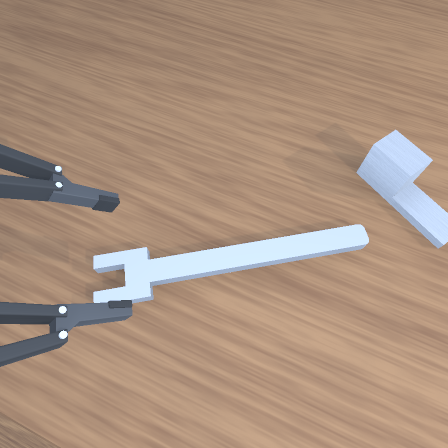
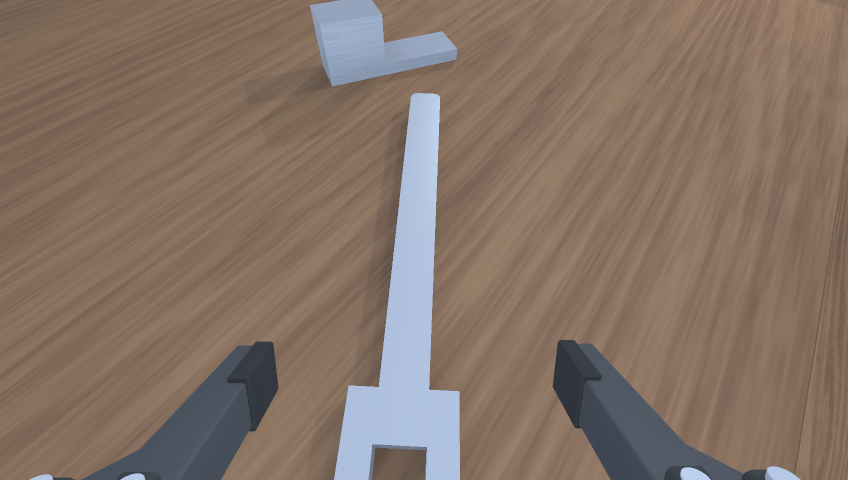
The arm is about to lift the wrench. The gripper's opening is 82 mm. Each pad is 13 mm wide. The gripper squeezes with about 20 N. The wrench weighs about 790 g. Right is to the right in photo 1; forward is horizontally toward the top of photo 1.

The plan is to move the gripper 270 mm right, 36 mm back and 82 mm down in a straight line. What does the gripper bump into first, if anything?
The table
